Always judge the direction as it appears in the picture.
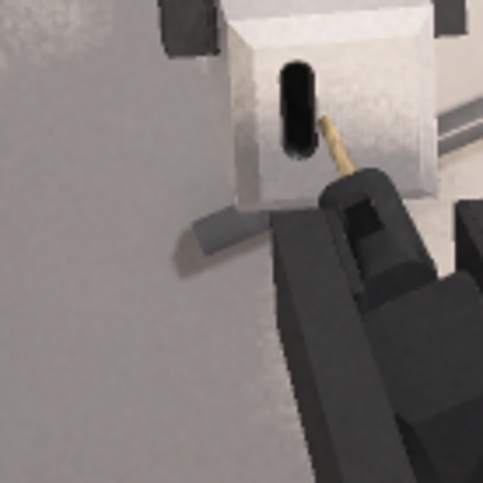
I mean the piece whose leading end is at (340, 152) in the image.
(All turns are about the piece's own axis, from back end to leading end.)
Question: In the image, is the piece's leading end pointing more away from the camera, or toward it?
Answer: away
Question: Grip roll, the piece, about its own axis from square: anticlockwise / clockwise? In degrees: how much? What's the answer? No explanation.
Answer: anticlockwise, 23°
